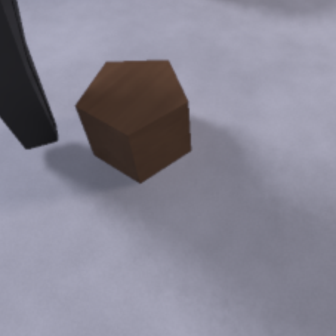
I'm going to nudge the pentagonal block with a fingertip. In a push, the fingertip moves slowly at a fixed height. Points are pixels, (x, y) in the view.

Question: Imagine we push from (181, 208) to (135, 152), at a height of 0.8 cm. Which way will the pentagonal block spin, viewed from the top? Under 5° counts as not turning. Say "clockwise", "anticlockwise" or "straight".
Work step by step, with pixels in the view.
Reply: In the view, it goes mostly up.
The center of mass is at (139, 117). Projected to the push's height, it's at (142, 130).
The push's line passes left of the center of mass.
Pushing up, left of the center of mass, turns it clockwise.
Answer: clockwise
